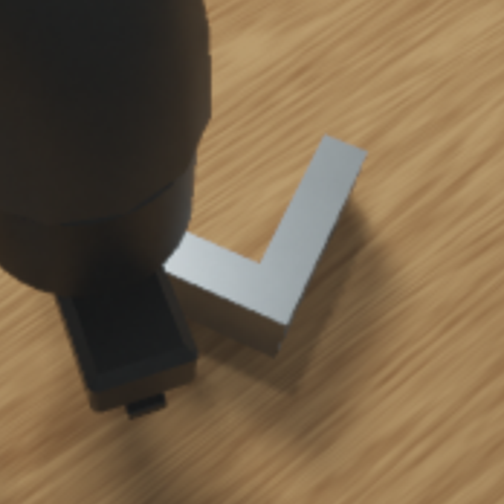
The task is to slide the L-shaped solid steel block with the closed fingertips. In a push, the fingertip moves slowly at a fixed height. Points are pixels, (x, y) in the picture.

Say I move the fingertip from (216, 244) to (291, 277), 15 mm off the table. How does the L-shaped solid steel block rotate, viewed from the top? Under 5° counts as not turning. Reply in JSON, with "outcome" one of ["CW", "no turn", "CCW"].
{"outcome": "no turn"}

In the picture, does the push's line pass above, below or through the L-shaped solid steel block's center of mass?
Through it

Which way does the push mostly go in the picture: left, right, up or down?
right
